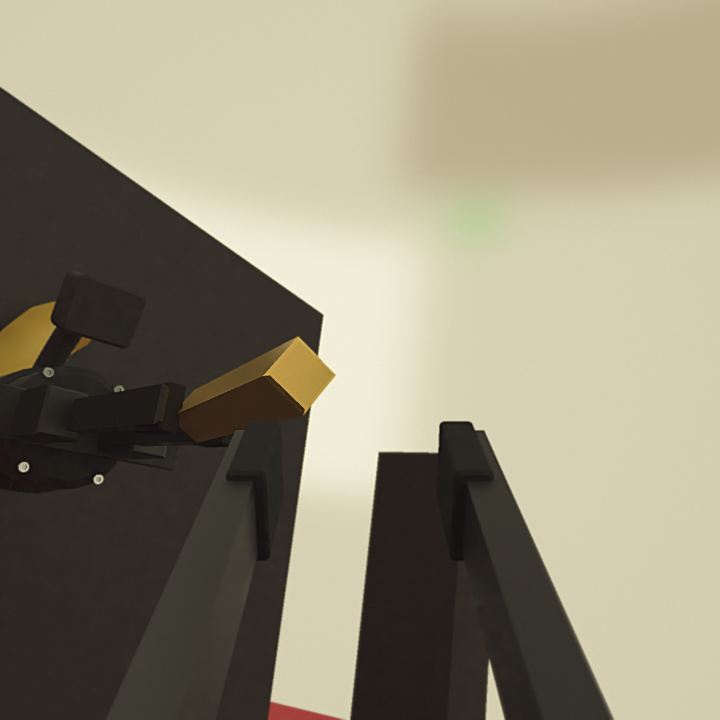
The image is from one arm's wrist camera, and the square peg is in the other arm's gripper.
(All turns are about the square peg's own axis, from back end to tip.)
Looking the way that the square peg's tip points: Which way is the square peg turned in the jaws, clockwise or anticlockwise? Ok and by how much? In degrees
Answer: 31° anticlockwise

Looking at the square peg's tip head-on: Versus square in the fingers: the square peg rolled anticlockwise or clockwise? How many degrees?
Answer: 31° clockwise

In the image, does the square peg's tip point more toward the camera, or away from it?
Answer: Toward
